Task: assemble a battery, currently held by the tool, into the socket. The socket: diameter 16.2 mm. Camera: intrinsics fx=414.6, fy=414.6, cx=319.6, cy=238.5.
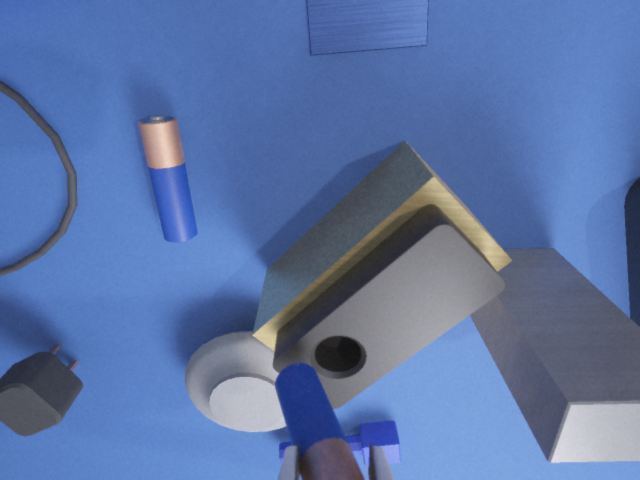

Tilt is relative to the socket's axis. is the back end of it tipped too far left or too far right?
right
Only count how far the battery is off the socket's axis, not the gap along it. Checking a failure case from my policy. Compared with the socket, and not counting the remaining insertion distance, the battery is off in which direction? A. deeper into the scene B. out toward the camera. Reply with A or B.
A
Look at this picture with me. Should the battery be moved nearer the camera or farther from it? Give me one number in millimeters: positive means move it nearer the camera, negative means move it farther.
+3.5 mm
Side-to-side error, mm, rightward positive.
-14.0 mm
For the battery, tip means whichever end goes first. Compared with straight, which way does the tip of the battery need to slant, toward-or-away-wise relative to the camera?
Toward the camera
